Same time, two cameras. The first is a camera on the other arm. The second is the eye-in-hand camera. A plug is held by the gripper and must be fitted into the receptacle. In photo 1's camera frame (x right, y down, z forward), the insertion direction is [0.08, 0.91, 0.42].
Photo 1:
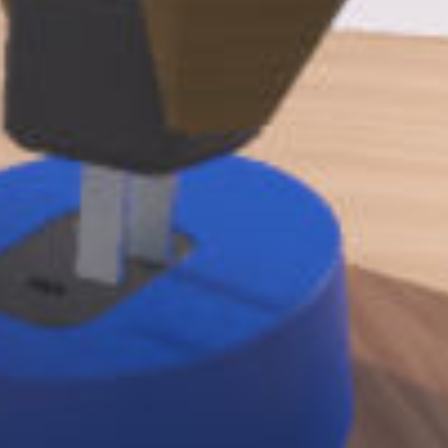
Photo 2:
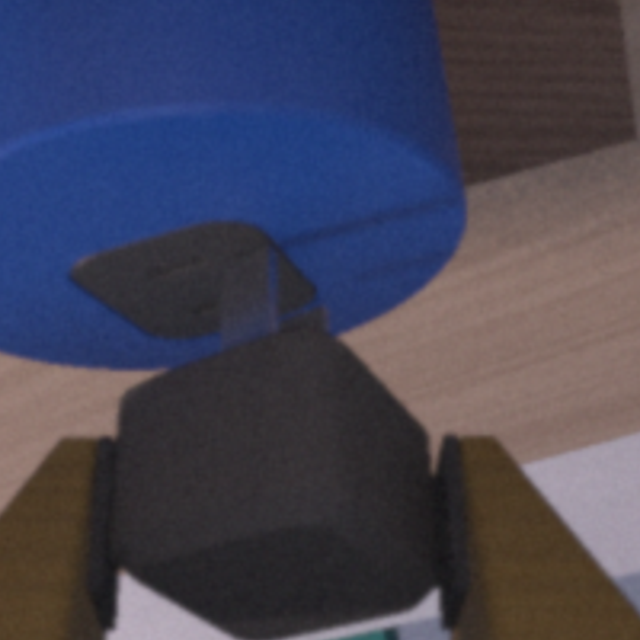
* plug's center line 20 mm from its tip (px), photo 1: (134, 125)
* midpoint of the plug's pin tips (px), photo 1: (124, 271)
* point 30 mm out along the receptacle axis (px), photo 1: (51, 64)
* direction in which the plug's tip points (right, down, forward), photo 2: [0.00, -0.89, 0.46]
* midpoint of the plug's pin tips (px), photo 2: (277, 285)
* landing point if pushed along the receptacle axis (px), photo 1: (125, 284)
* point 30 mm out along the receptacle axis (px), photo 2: (226, 527)
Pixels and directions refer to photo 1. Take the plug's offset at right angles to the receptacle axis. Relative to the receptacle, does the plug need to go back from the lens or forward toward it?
Back from the lens, 7 mm.
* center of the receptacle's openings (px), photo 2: (200, 287)
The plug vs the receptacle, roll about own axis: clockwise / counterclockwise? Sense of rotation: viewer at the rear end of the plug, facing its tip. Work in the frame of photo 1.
counterclockwise
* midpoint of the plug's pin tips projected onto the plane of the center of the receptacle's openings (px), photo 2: (275, 269)
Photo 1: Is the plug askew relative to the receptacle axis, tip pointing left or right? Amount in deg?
10.2 degrees left
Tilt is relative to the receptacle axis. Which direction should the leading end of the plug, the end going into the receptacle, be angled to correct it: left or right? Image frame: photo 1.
right
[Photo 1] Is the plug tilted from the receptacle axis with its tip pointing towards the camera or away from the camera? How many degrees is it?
12.0 degrees towards
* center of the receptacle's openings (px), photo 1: (76, 264)
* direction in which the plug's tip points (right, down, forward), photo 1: [-0.07, 0.98, 0.20]
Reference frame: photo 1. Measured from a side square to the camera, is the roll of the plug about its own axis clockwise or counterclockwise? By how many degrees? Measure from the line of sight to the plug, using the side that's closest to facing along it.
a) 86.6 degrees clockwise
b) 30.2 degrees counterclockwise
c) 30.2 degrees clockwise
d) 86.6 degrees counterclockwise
c
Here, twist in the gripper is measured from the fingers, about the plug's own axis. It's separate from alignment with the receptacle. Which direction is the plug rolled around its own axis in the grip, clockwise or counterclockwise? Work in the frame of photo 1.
counterclockwise
